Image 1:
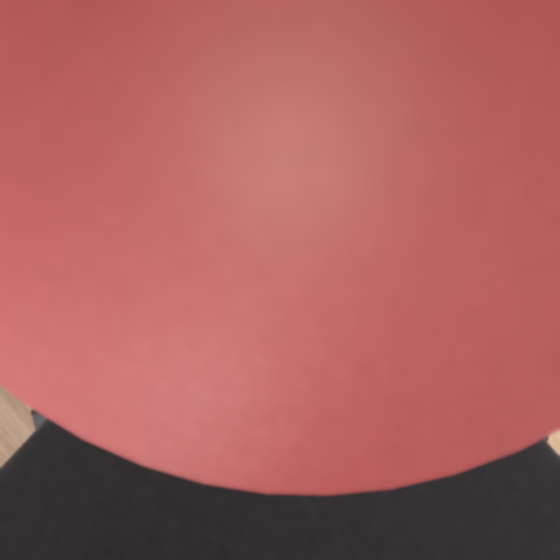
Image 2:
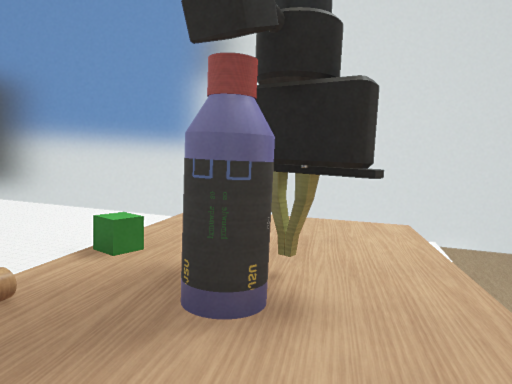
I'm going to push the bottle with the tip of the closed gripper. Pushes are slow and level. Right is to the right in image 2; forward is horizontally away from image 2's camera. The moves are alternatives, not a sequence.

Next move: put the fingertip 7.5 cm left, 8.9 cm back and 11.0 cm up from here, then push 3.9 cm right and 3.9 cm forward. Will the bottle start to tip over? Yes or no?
Yes

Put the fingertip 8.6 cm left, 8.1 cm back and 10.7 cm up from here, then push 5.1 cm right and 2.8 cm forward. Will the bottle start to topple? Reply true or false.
true
